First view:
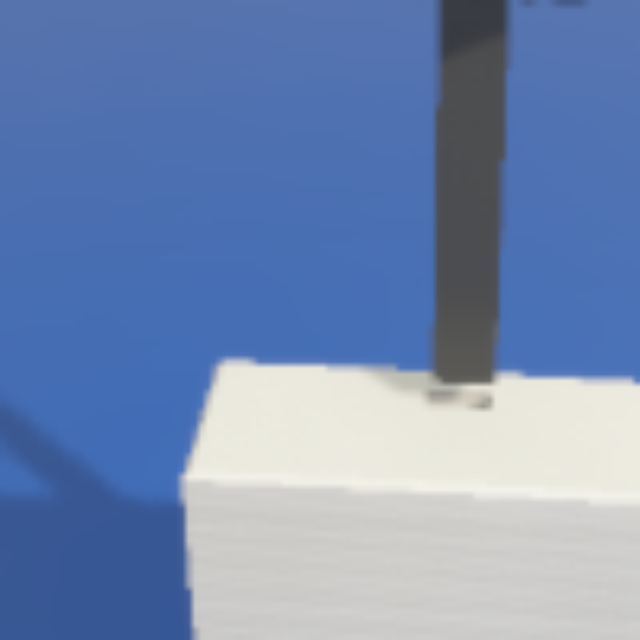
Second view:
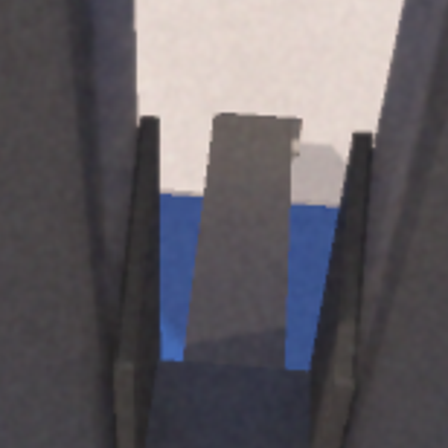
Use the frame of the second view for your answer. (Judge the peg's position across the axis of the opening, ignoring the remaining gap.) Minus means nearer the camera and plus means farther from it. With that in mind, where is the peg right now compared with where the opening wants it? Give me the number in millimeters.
-1.9 mm
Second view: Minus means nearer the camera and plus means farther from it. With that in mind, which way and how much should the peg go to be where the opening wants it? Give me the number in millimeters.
+1.9 mm
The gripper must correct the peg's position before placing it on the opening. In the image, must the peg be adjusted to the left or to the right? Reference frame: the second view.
To the right
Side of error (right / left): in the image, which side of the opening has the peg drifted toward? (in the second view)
Left
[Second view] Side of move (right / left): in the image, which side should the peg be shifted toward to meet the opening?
Right
